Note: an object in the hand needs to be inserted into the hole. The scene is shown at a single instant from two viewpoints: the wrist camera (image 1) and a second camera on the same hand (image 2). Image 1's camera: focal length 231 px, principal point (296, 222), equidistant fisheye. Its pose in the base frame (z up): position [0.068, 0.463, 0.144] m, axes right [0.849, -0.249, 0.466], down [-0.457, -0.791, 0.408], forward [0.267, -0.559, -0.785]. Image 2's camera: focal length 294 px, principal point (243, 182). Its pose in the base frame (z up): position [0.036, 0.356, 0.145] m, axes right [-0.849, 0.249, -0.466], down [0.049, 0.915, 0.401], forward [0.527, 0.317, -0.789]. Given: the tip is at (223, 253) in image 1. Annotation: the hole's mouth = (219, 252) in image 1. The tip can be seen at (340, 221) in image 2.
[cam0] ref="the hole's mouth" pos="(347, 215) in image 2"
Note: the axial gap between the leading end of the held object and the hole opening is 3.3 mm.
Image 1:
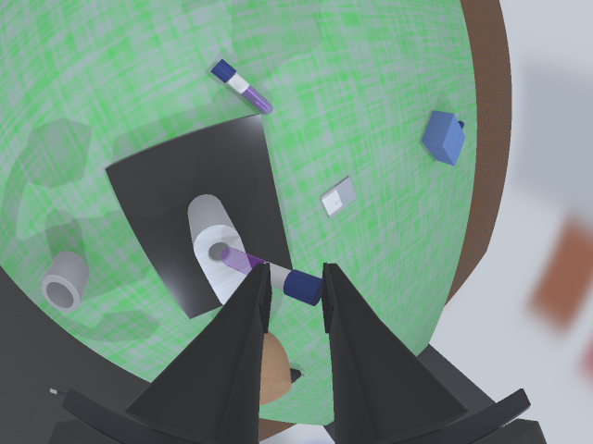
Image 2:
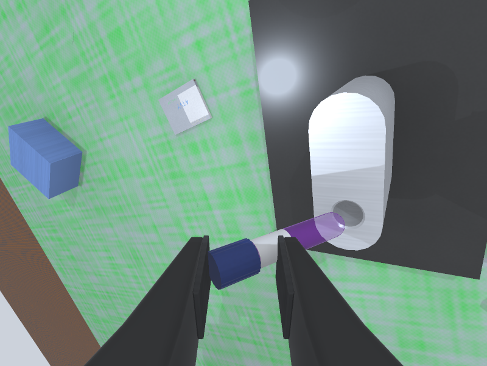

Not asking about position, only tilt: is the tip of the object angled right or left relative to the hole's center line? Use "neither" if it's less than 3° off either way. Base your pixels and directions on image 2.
right

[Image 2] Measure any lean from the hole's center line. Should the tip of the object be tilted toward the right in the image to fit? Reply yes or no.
no

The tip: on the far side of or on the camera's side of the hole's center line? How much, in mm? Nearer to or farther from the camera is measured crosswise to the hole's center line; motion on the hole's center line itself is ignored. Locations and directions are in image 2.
far side, 1 mm

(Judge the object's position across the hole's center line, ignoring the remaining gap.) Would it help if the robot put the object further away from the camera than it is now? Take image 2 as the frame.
No
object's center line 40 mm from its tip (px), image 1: (305, 287)
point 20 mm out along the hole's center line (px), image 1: (230, 279)
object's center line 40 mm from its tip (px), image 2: (231, 263)
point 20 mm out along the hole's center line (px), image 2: (333, 250)
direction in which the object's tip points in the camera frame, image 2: [0.87, -0.22, 0.44]
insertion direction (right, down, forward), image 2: [0.47, -0.40, 0.79]
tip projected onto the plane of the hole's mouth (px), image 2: (342, 216)
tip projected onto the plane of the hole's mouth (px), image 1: (222, 250)

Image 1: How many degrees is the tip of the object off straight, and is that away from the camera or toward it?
6°, toward the camera
